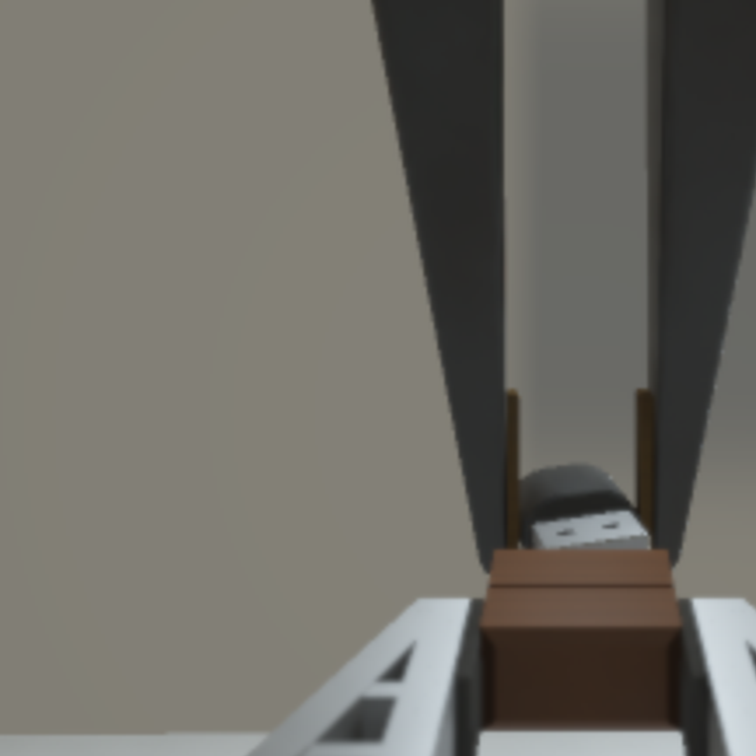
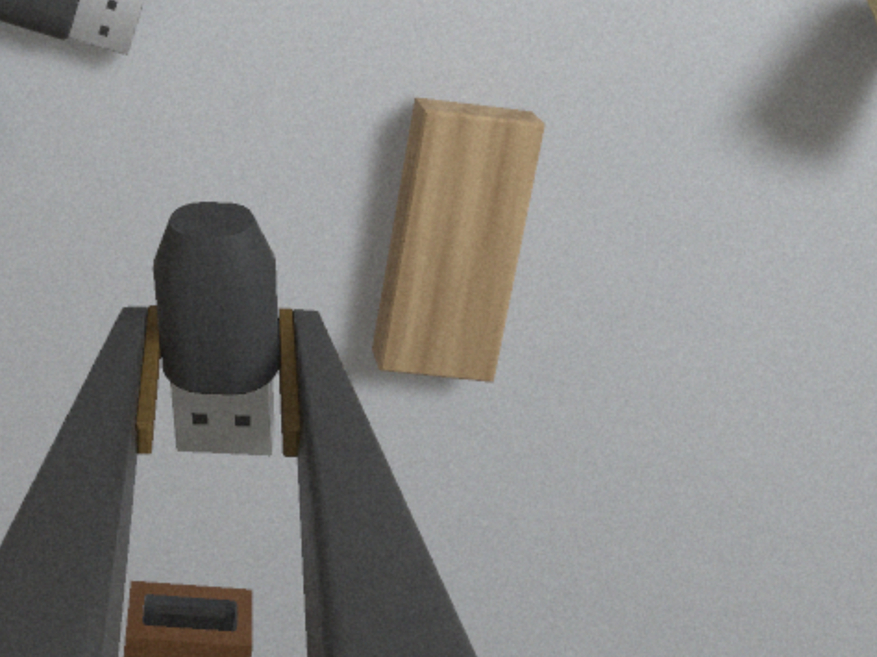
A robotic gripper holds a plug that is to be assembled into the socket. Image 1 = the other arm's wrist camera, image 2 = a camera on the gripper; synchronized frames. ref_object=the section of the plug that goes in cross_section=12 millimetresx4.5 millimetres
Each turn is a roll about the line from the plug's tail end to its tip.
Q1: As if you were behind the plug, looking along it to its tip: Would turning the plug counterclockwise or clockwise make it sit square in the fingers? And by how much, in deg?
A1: counterclockwise, 7°

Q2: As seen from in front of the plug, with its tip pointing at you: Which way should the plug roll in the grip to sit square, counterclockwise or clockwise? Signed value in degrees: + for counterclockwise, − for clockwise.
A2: -7

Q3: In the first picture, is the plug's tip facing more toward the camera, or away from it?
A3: toward

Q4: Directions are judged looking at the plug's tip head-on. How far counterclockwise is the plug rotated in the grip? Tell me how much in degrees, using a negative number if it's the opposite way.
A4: 7

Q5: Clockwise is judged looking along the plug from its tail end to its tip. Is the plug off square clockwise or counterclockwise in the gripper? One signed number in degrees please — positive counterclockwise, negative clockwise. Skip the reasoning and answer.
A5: -7
